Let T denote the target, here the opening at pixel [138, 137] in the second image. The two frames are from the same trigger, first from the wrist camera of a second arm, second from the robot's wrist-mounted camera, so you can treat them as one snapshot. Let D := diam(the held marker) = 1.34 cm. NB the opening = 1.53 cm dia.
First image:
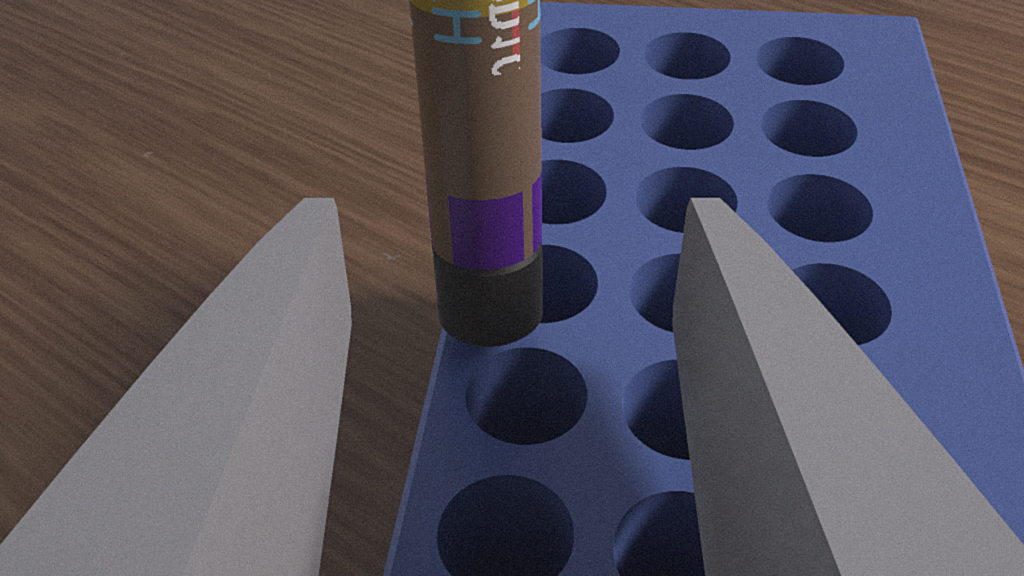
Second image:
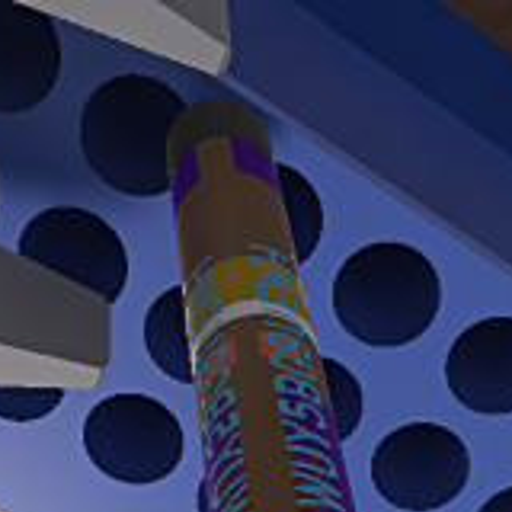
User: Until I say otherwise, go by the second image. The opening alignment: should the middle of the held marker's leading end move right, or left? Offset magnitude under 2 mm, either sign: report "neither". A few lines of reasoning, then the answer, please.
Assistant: Leading end at [217, 148], opening at [138, 137]
Gap along the axis ≈ 3.7 mm
Pushed straight in, it lands at [219, 138]
Its miss has a component of 79.9 px right
Scale that way ≈ 7.86 px/mm
Offset = 79.9 / 7.86 = 10.2 mm
Answer: Left

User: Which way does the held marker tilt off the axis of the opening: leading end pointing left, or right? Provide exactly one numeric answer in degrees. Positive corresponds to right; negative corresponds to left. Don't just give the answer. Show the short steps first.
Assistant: Leading end at [217, 148]
50 mm back along its center line: [253, 348]
If it were straight, that would be at [190, 321]
The difference has a component of 67.6 px right
At about 9.63 px/mm, that's 67.6 / 9.63 = 7.0 mm
Its tail end leans asin(7.0 / 50) = 8° that way, so its leading end points left
Answer: -8

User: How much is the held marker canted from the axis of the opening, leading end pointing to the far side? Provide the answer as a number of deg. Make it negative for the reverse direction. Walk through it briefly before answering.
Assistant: Leading end at [217, 148]
50 mm back along its center line: [253, 348]
If it were straight, that would be at [190, 321]
The difference has a component of 11.4 px to the far side
At about 9.01 px/mm, that's 11.4 / 9.01 = 1.3 mm
Its tail end leans asin(1.3 / 50) = 1° that way, so its leading end points to the near side
Answer: -1
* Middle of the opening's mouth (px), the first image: [526, 394]
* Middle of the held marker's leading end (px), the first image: [490, 317]
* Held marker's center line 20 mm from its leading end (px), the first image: [484, 185]
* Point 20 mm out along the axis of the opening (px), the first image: [522, 282]
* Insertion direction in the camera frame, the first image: [0.03, 0.69, 0.72]
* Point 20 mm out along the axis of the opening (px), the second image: [122, 196]
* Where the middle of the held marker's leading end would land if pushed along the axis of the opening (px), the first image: [492, 336]

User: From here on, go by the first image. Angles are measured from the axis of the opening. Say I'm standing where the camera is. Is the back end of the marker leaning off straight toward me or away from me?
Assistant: Away

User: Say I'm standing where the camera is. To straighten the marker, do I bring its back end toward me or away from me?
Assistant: Toward
